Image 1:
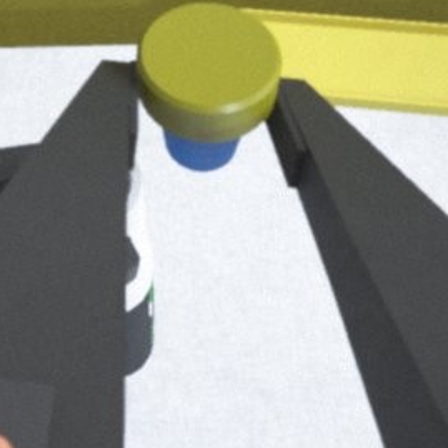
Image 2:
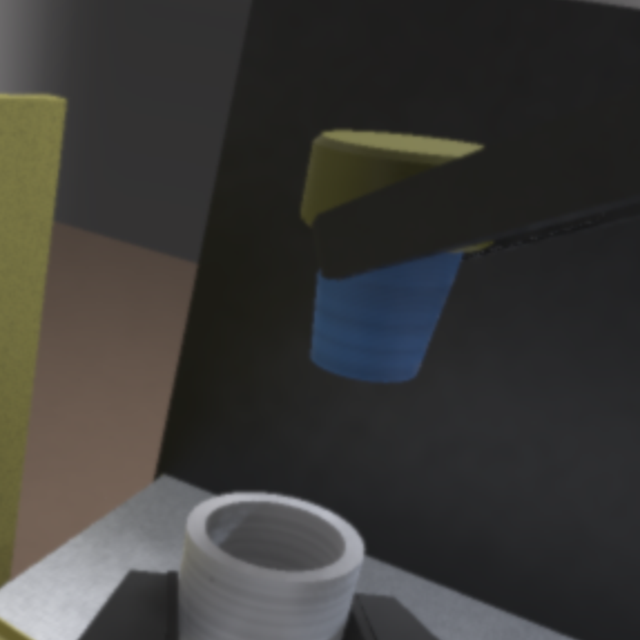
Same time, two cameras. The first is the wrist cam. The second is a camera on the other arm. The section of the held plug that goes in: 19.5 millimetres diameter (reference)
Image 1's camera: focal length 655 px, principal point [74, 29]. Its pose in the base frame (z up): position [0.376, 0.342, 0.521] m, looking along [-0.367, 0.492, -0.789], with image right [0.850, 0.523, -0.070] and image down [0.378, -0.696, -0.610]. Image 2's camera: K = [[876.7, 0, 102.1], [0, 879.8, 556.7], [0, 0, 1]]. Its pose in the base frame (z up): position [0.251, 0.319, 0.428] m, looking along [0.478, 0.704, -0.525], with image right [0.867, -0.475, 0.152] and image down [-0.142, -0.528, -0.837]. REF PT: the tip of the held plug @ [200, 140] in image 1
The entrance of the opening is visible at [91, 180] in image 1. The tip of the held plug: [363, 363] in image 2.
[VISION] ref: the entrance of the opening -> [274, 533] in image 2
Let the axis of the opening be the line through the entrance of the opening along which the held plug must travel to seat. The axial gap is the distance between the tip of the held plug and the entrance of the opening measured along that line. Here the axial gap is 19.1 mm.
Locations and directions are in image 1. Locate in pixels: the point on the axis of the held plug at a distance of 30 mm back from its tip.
[207, 55]

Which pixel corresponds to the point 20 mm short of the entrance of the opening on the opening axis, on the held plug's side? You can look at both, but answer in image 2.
[301, 403]

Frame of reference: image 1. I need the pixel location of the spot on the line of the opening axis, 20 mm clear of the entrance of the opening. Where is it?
[84, 137]

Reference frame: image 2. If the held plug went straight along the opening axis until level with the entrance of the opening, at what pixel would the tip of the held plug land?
[337, 474]

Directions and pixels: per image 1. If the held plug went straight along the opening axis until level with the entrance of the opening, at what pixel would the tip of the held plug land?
[196, 182]

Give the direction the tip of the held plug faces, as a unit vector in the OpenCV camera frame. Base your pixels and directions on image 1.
[0.10, 0.67, 0.74]

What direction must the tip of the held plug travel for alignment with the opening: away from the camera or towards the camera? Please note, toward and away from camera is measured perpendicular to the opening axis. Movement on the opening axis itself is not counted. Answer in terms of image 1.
away

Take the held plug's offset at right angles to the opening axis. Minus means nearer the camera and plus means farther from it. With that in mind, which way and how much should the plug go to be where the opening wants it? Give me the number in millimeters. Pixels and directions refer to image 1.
+0.8 mm

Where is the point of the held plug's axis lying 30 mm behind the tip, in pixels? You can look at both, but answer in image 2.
[412, 153]

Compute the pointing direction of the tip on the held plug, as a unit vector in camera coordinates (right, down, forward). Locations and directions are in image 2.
[-0.07, 0.85, 0.52]

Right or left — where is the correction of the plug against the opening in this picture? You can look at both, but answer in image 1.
Left

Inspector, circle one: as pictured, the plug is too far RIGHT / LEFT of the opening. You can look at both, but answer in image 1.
Right

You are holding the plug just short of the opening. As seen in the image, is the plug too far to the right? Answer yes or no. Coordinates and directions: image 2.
Yes

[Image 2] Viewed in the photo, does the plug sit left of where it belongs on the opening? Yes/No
No
